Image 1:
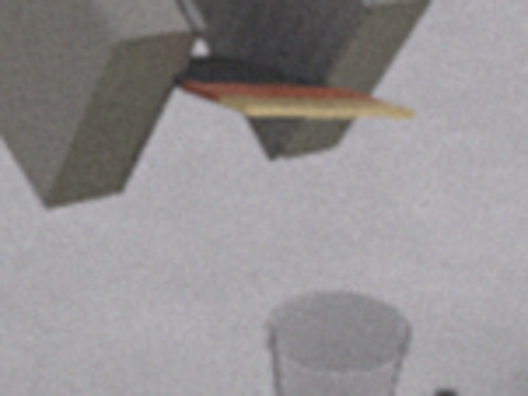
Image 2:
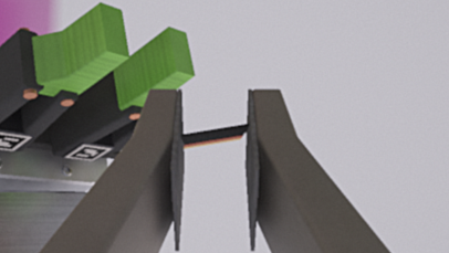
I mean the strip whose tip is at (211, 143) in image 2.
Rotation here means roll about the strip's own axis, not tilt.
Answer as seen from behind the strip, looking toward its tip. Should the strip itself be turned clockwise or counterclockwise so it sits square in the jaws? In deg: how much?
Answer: 10° clockwise
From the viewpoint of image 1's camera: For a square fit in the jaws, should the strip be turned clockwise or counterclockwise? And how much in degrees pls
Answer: 10° counterclockwise
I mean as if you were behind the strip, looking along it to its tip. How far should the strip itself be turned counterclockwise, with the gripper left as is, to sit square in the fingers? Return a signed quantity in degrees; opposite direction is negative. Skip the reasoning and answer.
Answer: -10
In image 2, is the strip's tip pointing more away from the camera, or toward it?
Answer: Away
